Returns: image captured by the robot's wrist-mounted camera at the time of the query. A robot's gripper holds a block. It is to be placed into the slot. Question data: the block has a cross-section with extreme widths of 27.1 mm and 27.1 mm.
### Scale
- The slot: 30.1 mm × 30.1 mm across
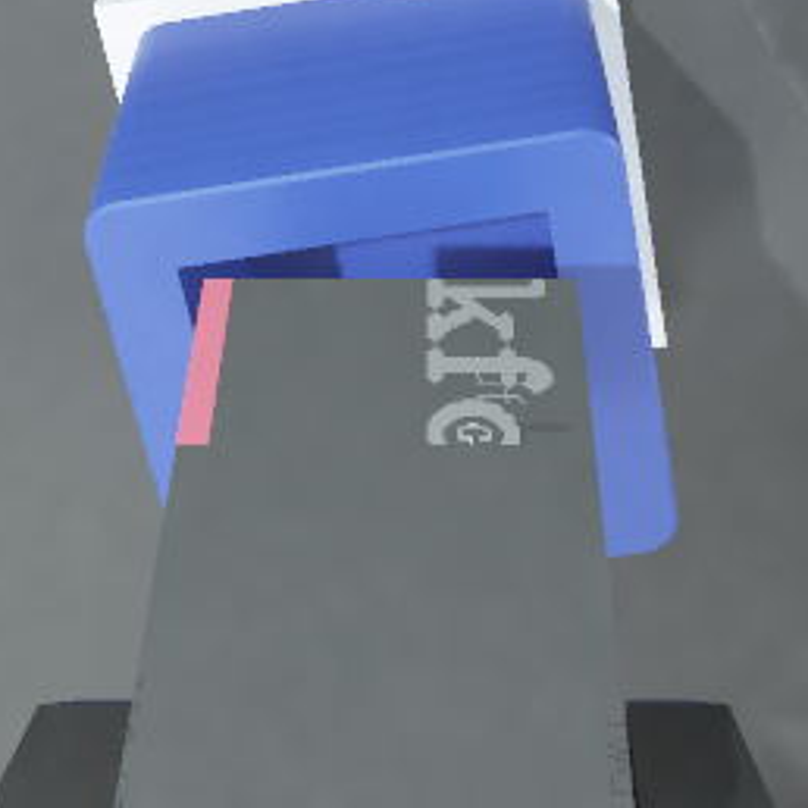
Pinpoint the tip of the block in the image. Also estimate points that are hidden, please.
(392, 405)
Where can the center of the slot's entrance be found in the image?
(393, 389)
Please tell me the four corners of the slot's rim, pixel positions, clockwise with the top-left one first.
(176, 268), (547, 211), (596, 502), (253, 552)
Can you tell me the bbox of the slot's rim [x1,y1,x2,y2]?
[176, 211, 596, 552]
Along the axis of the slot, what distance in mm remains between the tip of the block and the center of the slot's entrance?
9 mm
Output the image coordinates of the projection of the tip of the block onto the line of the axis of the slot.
(393, 468)
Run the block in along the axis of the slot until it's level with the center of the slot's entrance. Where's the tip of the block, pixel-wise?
(392, 329)
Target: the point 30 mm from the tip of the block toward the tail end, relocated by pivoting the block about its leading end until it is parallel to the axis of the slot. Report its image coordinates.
(392, 735)
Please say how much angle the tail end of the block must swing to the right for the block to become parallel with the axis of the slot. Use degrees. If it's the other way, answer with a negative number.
1
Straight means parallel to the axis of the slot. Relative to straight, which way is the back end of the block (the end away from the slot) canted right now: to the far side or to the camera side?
Far side
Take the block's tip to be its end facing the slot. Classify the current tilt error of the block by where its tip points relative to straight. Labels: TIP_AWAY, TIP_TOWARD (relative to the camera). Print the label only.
TIP_TOWARD
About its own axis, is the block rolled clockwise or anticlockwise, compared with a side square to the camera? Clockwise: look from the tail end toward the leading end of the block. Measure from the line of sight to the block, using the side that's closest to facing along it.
anticlockwise
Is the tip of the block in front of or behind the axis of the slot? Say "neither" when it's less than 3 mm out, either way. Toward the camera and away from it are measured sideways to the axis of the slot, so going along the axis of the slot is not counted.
in front
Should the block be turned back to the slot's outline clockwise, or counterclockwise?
counterclockwise
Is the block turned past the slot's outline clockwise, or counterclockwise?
clockwise
